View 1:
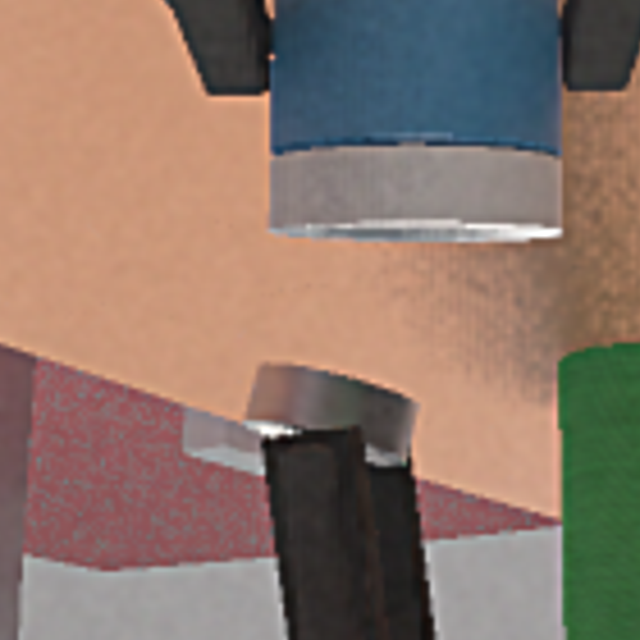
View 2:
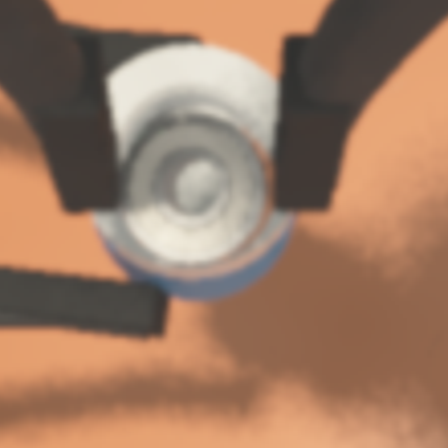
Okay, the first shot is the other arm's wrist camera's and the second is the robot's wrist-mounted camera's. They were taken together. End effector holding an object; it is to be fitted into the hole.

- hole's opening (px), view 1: (415, 233)
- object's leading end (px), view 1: (338, 386)
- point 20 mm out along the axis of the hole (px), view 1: (415, 409)
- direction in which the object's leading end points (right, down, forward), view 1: [0.23, -0.92, 0.30]
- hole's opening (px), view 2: (190, 155)
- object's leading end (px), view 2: (203, 189)
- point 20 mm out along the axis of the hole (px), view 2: (187, 116)
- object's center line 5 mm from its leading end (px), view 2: (194, 188)
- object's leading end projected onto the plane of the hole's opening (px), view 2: (204, 217)
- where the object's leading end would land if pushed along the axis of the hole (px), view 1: (339, 234)

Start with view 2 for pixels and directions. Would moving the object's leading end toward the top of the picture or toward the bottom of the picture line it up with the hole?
up

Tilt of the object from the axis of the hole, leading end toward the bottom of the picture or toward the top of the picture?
up

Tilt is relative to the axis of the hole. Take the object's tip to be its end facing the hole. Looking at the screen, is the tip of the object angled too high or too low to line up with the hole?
Too high

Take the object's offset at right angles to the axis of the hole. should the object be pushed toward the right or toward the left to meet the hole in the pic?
toward the left

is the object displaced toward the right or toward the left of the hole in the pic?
toward the right

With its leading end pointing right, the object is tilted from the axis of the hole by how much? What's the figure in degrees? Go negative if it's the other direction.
13

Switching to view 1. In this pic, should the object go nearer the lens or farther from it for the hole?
Nearer

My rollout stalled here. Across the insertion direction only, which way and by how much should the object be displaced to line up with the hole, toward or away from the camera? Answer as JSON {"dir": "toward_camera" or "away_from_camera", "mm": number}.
{"dir": "toward_camera", "mm": 3.8}

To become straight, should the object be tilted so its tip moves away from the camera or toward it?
It should be tilted so its tip moves toward the camera.

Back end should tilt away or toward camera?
away
